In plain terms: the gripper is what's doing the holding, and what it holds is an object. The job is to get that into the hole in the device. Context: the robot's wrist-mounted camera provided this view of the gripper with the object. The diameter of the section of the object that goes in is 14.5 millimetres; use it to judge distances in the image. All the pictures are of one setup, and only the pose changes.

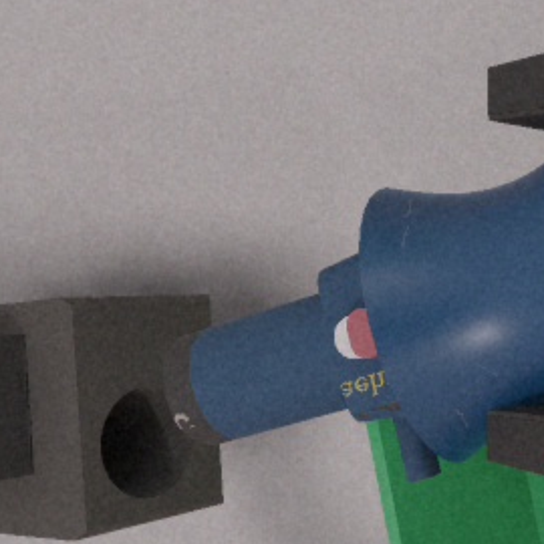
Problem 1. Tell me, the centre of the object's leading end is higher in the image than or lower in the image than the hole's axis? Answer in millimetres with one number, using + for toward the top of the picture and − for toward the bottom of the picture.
6.7
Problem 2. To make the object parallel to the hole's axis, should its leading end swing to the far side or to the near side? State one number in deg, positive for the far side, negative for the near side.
14.0

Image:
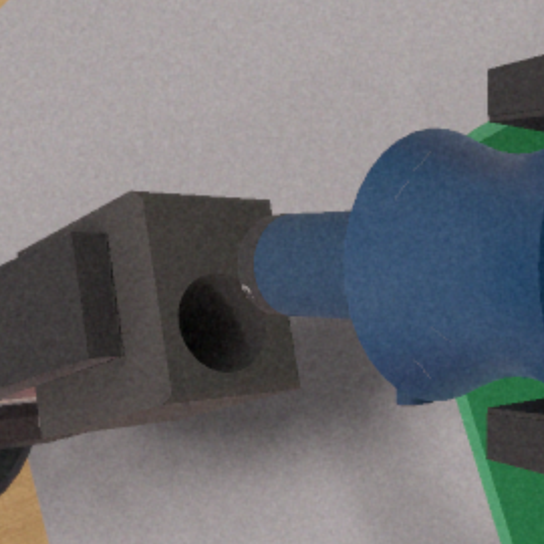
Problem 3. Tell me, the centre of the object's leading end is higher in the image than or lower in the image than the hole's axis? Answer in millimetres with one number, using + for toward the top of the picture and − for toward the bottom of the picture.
5.2
